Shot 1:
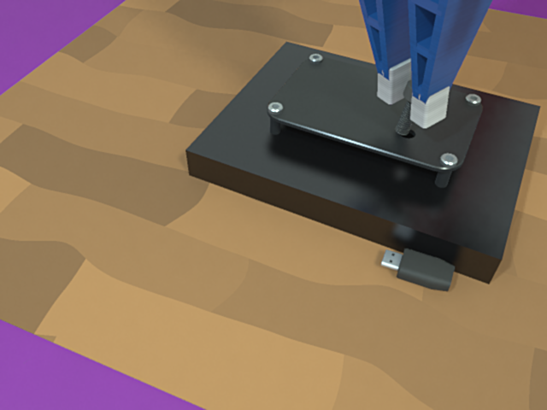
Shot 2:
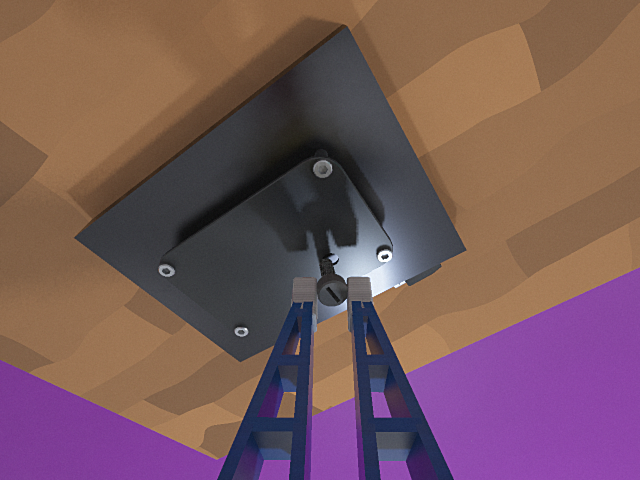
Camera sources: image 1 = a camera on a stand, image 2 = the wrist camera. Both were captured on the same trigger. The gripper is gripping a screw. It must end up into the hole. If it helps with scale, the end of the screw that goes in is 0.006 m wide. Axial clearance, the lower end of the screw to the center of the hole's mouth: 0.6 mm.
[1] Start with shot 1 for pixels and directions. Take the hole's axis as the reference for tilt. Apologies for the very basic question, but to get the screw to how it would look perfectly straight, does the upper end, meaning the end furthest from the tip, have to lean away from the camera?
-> No
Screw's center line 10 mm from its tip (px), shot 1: (409, 112)
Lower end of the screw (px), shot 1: (401, 131)
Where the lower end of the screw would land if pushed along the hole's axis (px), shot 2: (325, 263)
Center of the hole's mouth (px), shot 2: (330, 259)
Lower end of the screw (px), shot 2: (325, 264)
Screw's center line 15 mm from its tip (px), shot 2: (330, 282)
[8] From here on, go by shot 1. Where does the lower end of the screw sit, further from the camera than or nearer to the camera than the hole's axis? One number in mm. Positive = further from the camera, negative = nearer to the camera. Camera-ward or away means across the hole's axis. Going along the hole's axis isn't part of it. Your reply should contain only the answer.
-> 0.1
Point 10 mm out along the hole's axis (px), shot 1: (412, 114)
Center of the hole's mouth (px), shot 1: (407, 133)
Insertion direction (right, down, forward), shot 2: [-0.04, -0.56, 0.83]
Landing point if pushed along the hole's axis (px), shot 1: (401, 132)
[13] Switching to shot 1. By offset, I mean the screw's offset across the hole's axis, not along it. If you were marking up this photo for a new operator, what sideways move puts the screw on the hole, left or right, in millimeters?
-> Right, 2.7 mm
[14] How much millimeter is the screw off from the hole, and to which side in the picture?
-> 2.7 mm to the left
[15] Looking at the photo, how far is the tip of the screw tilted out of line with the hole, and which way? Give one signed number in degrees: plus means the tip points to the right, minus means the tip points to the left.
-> -9°
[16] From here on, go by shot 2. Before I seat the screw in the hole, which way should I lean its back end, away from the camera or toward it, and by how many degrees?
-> Away from the camera, by 9 degrees.
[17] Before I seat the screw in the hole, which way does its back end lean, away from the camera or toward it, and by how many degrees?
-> Toward the camera, by 9 degrees.
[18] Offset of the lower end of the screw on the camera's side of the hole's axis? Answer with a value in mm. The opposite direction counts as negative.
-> -1.6
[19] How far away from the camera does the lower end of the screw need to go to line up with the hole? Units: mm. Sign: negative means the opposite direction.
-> -1.6
